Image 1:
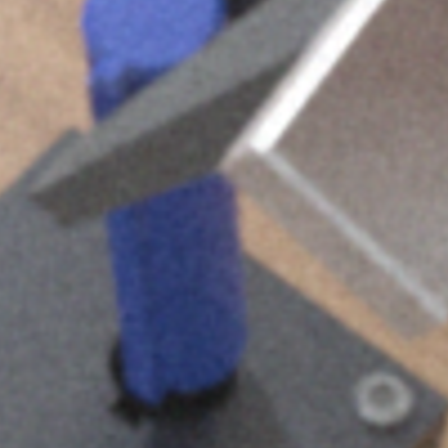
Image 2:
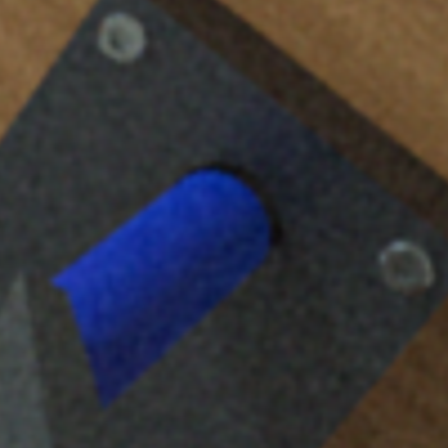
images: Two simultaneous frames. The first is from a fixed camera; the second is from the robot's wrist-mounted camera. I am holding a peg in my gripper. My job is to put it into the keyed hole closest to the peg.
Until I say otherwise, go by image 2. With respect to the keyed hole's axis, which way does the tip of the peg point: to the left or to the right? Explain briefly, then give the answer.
Tip at (220,222)
30 mm back along its center line: (101,323)
If it were straight, that would be at (130,306)
The difference has a component of 30.8 px to the left
At about 9.2 px/mm, that's 30.8 / 9.2 = 3.3 mm
Its tail end leans asin(3.3 / 30) = 6° that way, so its tip points to the right
Answer: Right
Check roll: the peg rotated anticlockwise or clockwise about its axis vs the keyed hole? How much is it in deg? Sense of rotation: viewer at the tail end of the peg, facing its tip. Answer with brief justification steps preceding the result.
Across its tip, its midline runs from (181,195) to (259,250)
Matched to the keyed hole, that would run from (184,191) to (257,254)
So it's rolled about 7° anticlockwise
Answer: 7° anticlockwise
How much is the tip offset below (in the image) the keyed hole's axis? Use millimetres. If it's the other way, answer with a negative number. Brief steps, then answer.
Tip at (220,222), keyed hole at (223,221)
Gap along the axis ≈ 3.9 mm
Pushed straight in, it lands at (230,213)
Its miss has a component of 8.6 px toward the top of the picture
Scale that way ≈ 8.11 px/mm
Offset = 8.6 / 8.11 = 1.1 mm
Answer: -1.1
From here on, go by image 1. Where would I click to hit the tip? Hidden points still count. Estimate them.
(186,337)
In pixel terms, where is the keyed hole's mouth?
(175,363)
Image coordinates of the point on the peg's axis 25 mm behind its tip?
(174,225)
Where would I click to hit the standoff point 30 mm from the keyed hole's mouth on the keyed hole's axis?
(196,211)
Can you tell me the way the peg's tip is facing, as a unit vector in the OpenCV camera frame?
[0.12, 0.46, 0.88]
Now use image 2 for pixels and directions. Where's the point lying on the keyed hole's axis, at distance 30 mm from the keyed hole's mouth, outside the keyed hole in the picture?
(136,303)
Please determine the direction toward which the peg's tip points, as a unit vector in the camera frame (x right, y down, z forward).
[0.53, -0.18, 0.83]
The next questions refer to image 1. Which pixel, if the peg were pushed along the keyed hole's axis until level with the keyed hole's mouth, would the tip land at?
(183,355)
